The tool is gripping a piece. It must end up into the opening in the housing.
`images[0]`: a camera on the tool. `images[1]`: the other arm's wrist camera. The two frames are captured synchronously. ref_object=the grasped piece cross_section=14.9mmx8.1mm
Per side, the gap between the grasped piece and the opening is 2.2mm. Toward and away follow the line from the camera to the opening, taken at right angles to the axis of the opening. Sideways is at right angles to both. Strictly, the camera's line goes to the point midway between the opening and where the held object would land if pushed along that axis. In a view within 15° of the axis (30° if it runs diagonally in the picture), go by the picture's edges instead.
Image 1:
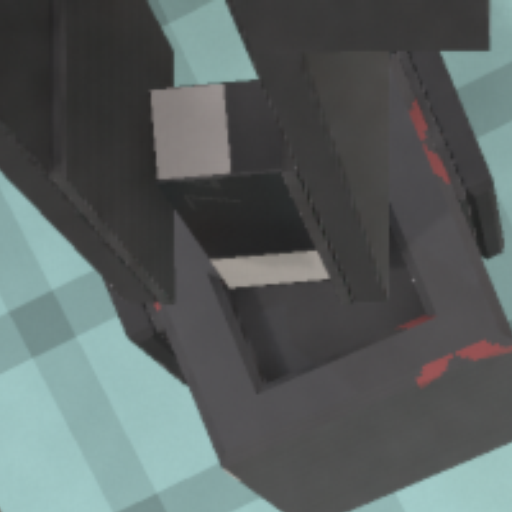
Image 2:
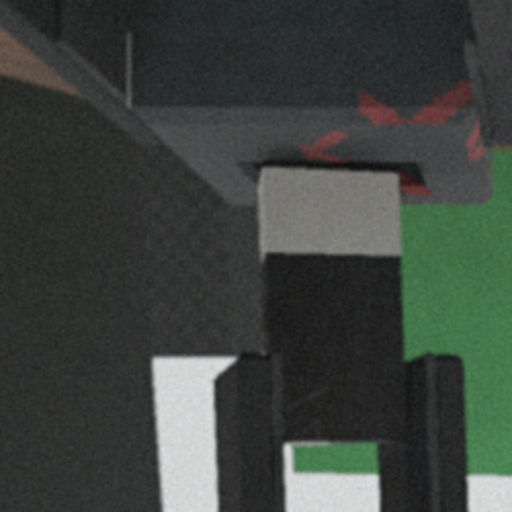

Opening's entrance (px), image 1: [321, 294]
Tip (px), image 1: [296, 246]
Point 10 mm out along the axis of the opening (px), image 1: [302, 263]
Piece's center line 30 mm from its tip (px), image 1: [239, 132]
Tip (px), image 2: [327, 172]
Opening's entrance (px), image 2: [339, 179]
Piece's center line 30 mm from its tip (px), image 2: [336, 434]
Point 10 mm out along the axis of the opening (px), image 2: [339, 263]
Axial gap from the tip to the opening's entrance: 0.7 mm
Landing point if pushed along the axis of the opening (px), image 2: [327, 166]
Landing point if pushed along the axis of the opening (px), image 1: [298, 248]
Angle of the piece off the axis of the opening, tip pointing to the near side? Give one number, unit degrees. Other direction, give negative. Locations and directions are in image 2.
+1
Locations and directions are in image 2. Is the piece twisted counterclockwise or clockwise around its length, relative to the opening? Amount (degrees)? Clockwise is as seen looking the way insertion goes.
Clockwise, 18°
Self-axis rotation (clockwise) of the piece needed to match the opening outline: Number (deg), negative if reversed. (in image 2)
-18
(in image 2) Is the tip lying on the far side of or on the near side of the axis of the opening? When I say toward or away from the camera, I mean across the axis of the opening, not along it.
Near side
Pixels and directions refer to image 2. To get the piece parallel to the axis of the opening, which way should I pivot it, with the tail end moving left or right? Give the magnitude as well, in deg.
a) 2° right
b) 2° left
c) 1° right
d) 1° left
b
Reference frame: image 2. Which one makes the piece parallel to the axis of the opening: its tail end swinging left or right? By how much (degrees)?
Left, 2°
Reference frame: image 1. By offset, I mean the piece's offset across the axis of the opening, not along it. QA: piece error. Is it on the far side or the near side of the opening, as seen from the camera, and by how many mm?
Far side, 5.5 mm
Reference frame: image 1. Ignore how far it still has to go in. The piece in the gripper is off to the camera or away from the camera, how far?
Away from the camera, 5.5 mm.
